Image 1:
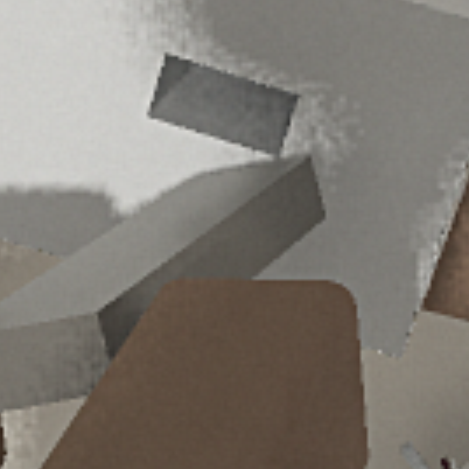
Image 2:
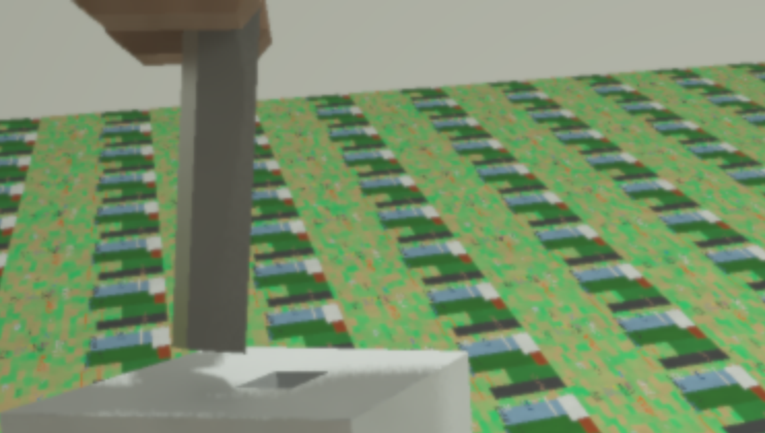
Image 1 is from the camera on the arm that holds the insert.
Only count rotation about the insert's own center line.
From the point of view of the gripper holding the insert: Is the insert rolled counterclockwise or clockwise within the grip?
counterclockwise
